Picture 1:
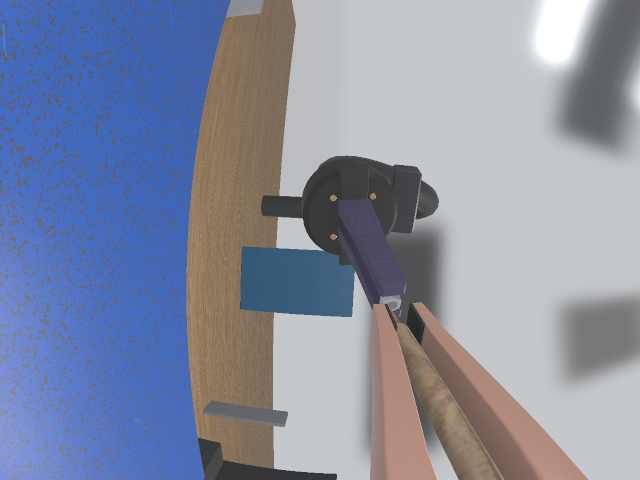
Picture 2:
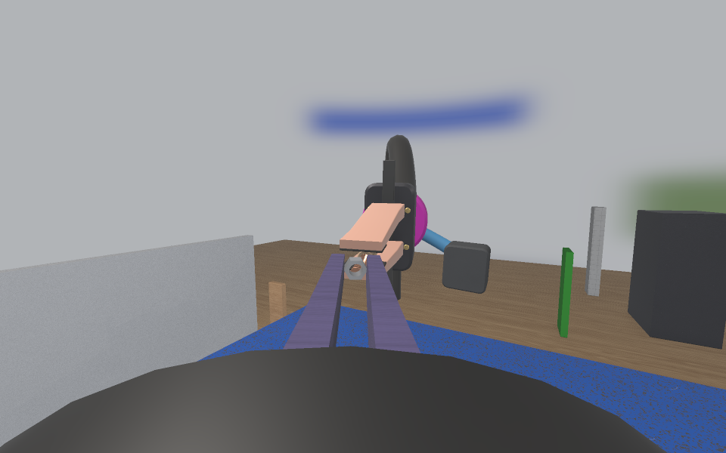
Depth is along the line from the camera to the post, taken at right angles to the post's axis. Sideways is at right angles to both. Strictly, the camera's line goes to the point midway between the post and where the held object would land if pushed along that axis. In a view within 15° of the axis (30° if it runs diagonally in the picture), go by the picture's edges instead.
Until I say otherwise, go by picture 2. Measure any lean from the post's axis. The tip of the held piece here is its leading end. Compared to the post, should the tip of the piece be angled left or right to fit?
Right.
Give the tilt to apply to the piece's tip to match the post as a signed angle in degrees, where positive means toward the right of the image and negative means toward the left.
+21°
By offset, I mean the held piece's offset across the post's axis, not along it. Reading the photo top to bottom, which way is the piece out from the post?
Toward the top
